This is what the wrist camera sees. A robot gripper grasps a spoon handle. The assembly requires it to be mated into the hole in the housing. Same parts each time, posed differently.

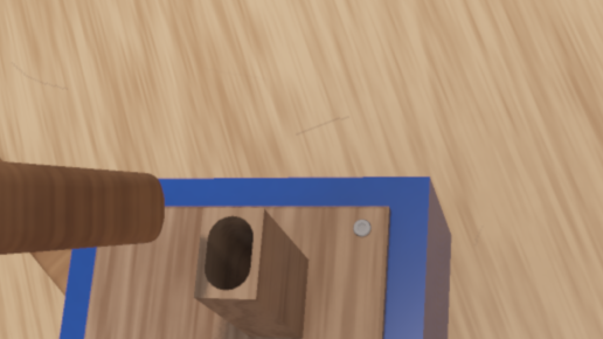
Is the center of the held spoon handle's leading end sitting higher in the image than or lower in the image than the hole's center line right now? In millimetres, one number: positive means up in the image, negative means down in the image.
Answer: 0.4
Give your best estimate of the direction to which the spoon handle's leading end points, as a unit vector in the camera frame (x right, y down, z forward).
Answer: [0.31, 0.00, 0.95]

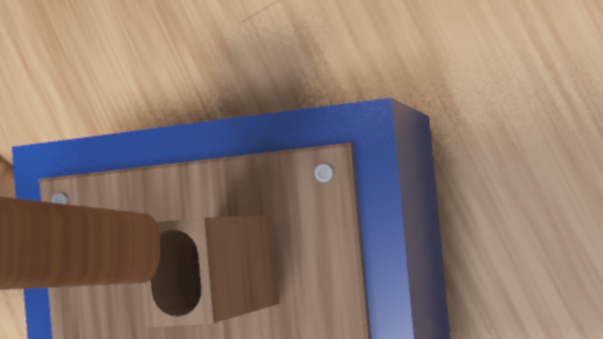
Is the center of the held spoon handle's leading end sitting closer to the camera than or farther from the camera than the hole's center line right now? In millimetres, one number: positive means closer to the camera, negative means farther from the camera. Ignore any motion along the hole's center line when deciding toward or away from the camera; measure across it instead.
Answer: -2.8
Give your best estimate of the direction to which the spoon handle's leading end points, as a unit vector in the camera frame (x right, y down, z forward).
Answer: [0.31, 0.05, 0.95]

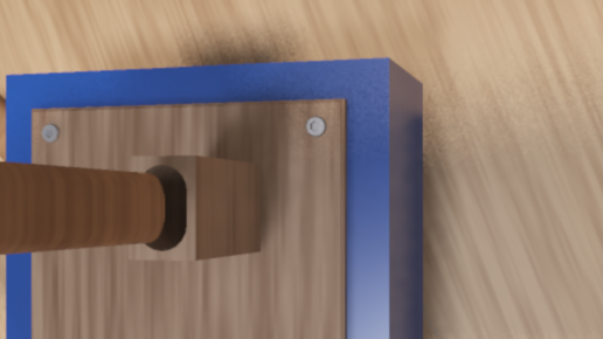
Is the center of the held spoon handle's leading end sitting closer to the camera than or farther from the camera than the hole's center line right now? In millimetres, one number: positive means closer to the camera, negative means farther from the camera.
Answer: 0.0
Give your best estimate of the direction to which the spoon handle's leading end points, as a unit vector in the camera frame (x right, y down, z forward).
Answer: [0.31, 0.00, 0.95]

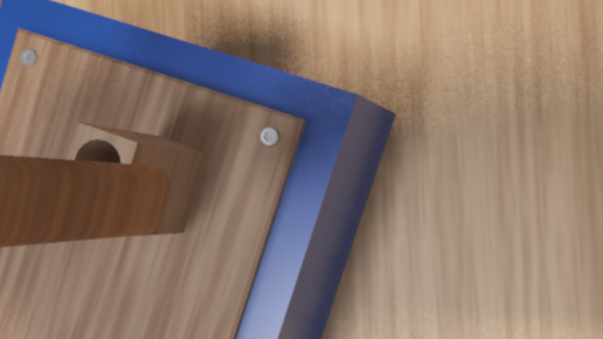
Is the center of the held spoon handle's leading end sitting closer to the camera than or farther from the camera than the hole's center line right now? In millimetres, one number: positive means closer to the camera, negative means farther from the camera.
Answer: 15.8
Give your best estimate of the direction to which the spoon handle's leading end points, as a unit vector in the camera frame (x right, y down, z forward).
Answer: [0.32, -0.01, 0.95]
